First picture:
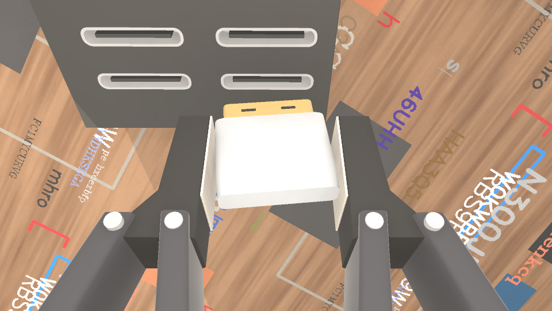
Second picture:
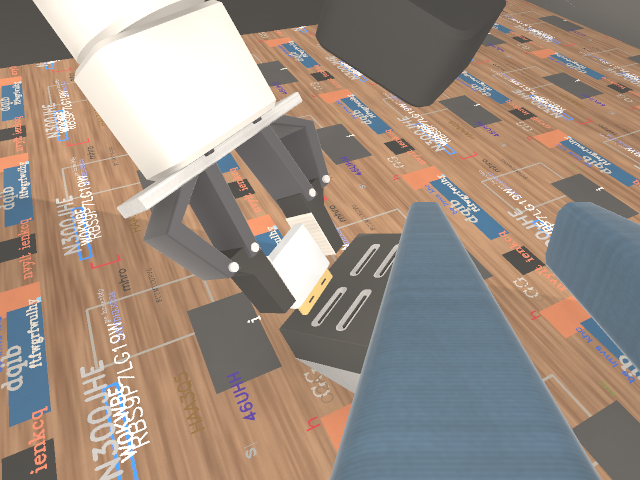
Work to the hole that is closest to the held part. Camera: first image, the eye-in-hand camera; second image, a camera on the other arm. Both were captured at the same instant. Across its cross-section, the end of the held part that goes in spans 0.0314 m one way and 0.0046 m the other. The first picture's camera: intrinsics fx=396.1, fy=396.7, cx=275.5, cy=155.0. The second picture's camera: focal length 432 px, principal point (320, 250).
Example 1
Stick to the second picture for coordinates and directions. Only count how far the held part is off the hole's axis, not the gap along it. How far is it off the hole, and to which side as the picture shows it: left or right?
3.1 mm to the left

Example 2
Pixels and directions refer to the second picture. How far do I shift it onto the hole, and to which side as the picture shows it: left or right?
3.1 mm to the right

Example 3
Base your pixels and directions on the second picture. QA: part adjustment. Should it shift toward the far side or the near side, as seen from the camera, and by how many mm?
Near side, 3.4 mm

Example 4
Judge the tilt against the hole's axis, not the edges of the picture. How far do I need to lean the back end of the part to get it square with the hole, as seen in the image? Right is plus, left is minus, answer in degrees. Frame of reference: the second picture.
8°
